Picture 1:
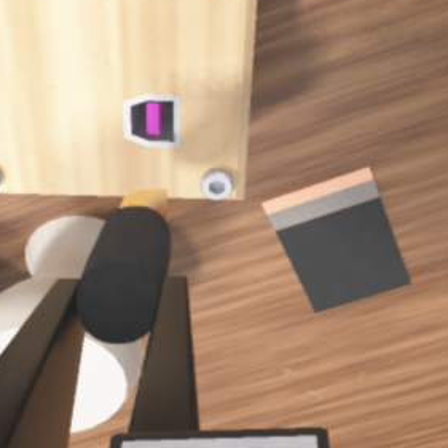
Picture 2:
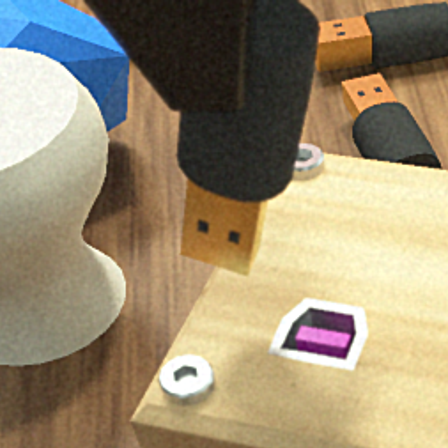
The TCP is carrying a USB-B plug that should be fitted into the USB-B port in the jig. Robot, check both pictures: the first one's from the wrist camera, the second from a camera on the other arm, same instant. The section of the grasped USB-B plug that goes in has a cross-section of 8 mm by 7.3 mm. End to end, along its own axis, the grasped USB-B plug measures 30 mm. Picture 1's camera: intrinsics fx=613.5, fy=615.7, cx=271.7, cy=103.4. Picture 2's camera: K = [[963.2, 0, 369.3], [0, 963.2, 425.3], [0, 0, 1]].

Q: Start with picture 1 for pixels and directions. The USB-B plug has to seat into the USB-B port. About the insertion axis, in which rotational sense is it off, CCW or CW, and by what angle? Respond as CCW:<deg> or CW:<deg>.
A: CCW:3
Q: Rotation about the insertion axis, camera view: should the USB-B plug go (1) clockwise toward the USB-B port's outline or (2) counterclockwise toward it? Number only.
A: 1
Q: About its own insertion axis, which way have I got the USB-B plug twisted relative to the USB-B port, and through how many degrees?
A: Counterclockwise, through 3 degrees.
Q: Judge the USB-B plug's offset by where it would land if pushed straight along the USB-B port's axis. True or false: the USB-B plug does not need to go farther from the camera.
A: True
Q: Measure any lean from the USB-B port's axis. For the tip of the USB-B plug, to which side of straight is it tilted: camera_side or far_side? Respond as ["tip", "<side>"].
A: ["tip", "far_side"]
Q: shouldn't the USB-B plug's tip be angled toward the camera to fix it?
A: yes
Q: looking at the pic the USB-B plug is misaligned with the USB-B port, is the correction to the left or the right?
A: to the left
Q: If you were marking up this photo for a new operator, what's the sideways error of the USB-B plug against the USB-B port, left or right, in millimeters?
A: Right, 2.5 mm
